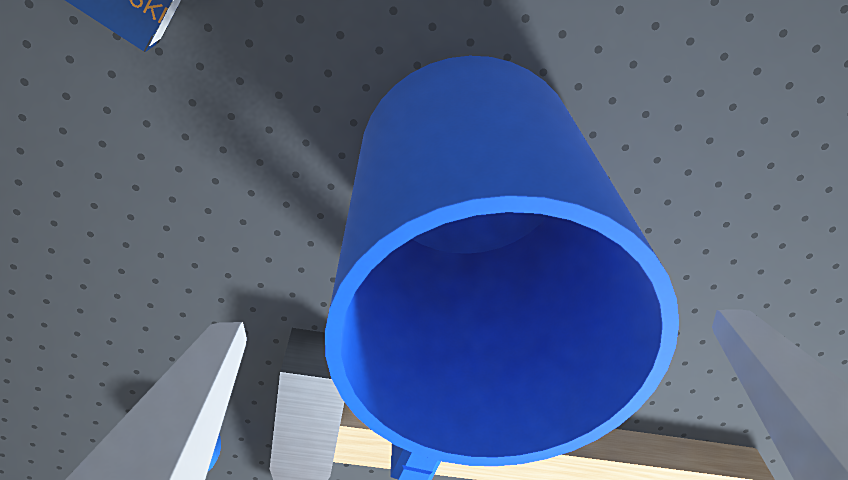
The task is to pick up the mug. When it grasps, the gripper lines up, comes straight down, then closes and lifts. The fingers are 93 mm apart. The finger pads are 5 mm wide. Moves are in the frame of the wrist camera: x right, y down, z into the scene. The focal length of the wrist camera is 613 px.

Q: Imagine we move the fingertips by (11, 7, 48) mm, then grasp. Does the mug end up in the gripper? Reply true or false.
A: true

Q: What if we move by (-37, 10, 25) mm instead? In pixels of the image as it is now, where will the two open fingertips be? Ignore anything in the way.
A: (117, 357) and (507, 347)

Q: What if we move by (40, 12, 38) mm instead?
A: (441, 355) and (799, 346)
